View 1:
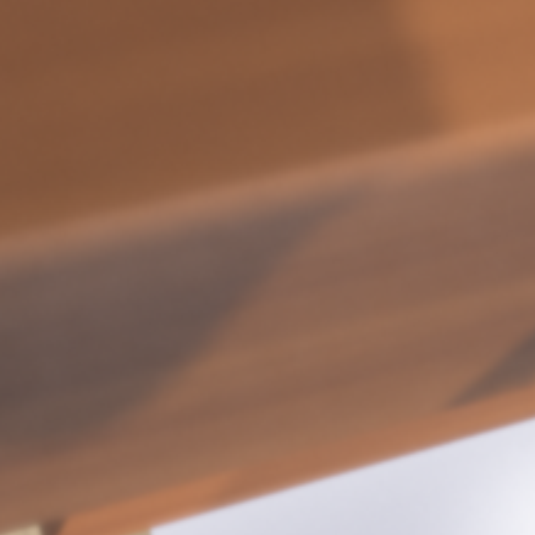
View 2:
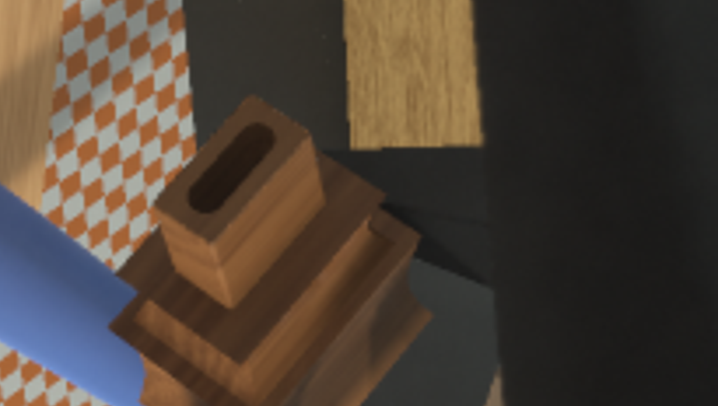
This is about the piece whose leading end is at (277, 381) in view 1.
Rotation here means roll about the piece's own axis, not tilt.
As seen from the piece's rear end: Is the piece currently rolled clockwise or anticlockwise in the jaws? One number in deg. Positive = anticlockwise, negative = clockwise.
16

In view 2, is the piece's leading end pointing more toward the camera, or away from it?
Toward

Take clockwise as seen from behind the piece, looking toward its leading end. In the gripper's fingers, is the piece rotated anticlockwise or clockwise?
Anticlockwise
